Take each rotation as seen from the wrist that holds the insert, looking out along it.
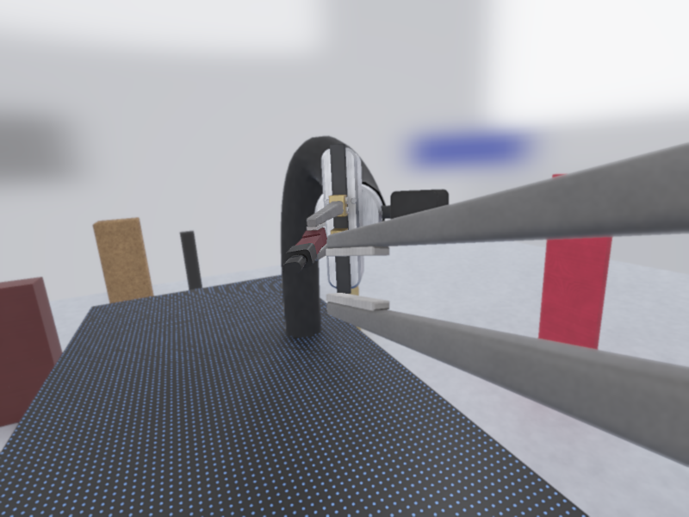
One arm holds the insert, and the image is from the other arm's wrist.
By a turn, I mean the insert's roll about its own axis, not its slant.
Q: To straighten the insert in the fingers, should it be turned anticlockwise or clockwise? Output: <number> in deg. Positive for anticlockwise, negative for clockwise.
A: 8.8
